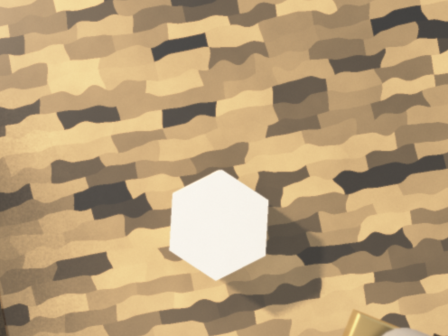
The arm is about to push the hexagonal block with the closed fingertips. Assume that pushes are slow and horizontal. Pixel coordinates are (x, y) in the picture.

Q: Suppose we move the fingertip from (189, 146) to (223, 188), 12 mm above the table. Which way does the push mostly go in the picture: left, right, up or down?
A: down

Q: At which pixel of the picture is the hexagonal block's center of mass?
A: (216, 222)

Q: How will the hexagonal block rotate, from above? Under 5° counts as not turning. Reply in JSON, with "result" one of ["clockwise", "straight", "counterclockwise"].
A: {"result": "clockwise"}
